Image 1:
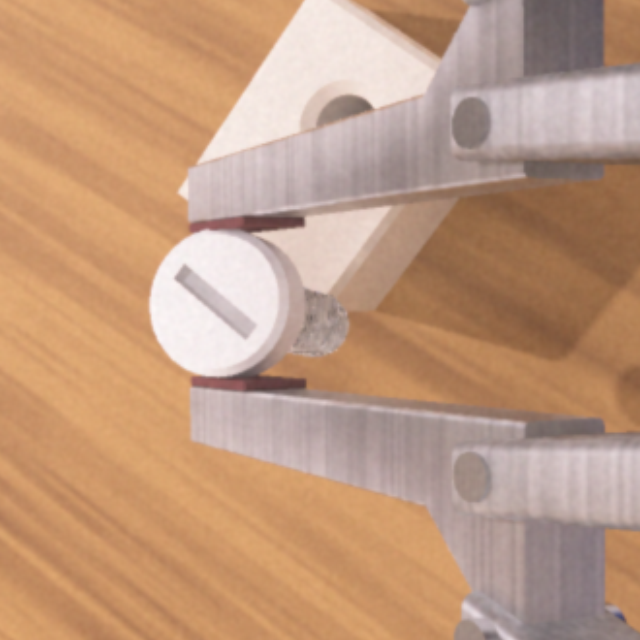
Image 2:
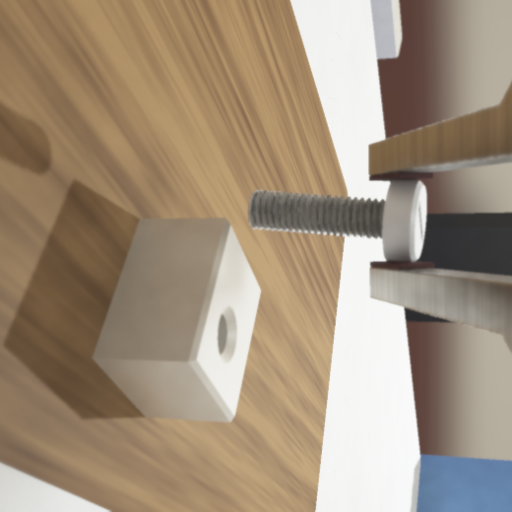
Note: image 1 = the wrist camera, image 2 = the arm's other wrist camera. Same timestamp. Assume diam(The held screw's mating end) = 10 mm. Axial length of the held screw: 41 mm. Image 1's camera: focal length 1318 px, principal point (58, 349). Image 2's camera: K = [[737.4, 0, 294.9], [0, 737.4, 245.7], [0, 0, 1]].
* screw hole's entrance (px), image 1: (342, 125)
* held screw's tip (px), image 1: (318, 325)
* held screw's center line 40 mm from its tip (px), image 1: (218, 302)
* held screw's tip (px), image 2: (254, 209)
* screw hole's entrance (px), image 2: (227, 334)
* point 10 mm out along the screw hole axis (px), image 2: (266, 335)
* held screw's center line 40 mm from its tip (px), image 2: (416, 221)
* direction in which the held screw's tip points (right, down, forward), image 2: [-0.95, -0.09, 0.29]
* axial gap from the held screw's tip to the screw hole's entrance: 7.0 mm
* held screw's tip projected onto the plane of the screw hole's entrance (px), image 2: (227, 209)
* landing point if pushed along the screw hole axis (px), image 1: (334, 324)
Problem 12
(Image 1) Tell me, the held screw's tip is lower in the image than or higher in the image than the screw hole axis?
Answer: lower
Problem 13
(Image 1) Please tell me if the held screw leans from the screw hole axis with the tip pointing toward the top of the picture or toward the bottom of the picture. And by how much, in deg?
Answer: down, 6°
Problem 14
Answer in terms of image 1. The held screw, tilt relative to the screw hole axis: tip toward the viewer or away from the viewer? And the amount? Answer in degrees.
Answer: away, 1°
